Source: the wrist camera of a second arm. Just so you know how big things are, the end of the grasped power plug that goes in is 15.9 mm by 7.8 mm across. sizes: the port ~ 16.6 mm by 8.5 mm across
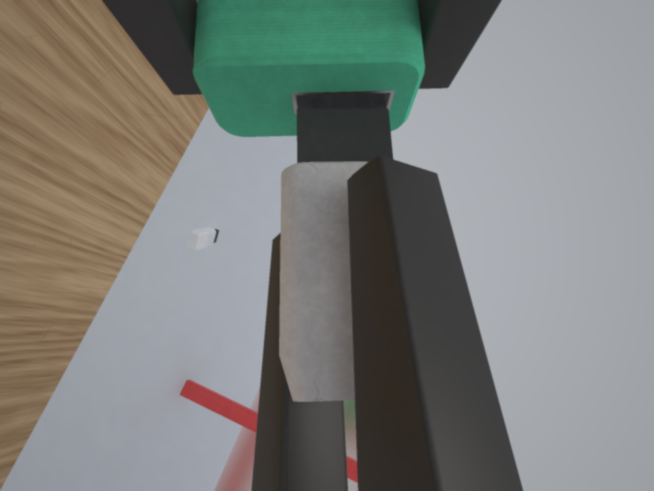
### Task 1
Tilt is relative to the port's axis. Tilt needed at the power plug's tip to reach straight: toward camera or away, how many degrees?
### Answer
Toward, 4°
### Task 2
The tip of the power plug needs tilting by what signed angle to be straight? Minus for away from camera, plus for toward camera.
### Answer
+4°
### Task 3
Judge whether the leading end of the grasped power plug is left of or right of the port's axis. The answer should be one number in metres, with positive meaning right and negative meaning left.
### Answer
0.000
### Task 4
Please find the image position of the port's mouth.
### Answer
(342, 108)
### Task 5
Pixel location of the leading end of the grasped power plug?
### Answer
(341, 121)
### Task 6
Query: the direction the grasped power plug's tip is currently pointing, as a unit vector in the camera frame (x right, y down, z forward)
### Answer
[-0.03, -0.95, 0.31]
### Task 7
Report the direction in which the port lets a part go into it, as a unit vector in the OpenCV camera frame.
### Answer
[-0.03, -0.97, 0.24]
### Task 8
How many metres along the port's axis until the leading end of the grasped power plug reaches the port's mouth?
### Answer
0.003 m
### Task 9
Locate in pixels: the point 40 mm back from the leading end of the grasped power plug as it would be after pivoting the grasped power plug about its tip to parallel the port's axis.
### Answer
(351, 347)
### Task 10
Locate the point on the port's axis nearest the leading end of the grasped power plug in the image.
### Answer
(342, 121)
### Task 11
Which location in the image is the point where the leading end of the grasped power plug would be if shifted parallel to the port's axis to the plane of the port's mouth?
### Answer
(340, 108)
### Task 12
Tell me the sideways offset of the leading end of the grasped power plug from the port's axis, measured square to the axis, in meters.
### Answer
0.000 m
